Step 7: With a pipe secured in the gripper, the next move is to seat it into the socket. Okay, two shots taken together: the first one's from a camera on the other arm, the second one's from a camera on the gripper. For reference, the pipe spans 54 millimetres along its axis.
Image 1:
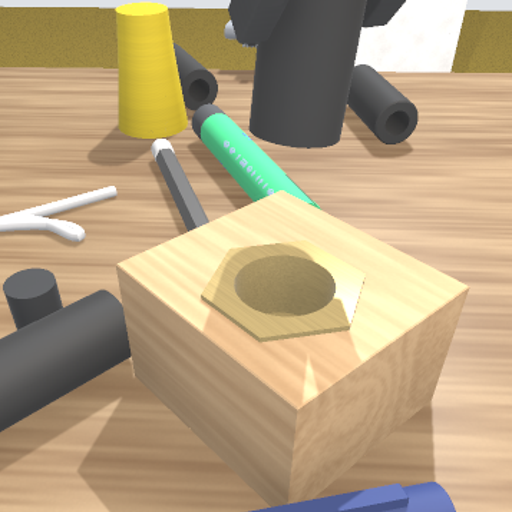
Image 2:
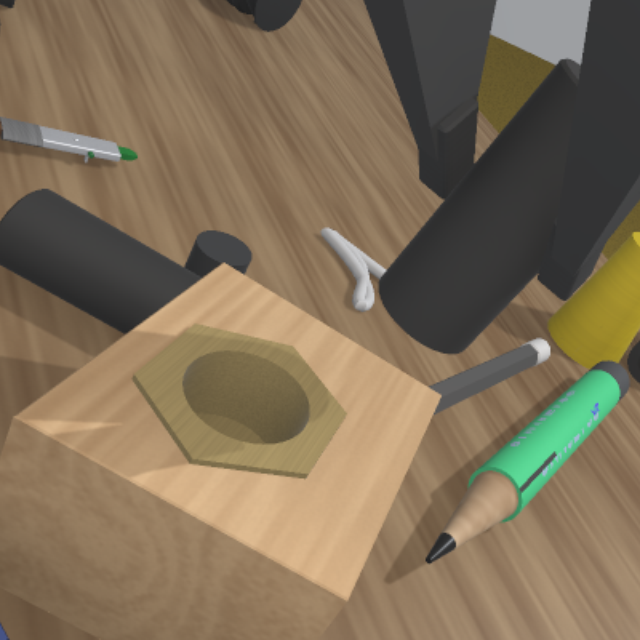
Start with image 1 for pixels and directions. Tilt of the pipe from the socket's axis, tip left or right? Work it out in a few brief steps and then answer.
Tip at (294, 132)
20 mm back along its center line: (307, 39)
If it were straight, that would be at (300, 41)
The difference has a component of 7.4 px right
At about 4.65 px/mm, that's 7.4 / 4.65 = 1.6 mm
Its rear end leans asin(1.6 / 20) = 5° that way, so its tip points left
Answer: Left
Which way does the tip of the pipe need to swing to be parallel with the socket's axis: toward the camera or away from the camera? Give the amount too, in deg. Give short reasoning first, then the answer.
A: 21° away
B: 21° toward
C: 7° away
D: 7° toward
If it were straight, the pipe would be seen about 67° from end-on
It's seen about 74° from end-on
Its rear end leans 74 - 67 = 7° away from the camera, so its tip points toward the camera
Answer: C
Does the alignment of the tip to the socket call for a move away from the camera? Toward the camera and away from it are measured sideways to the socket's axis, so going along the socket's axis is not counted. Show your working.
Image 1: tip at (294, 132), socket at (284, 284)
Image 2: tip at (425, 311), socket at (249, 395)
Let g be the gap along the axis, d the offset away from image 1's camera, and s the offset to the right in image 1
s ≈ -0.1 mm
In image 1 it looks 36.0 mm out along the axis: 0.8 g + 0.6 d = 36.0
In image 2 it looks 22.0 mm across the axis (right is positive): 0.83 d + 0.56 s = 22.0
Solving: g = 25.1 mm, d = 26.6 mm
Answer: No
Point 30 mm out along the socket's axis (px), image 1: (293, 163)
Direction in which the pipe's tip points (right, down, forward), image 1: [-0.09, 0.80, 0.60]
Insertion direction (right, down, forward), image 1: [0.01, 0.73, 0.68]
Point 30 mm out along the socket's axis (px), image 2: (313, 275)
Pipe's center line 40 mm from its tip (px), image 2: (558, 161)
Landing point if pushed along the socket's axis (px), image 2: (369, 397)
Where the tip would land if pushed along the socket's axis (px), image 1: (288, 224)
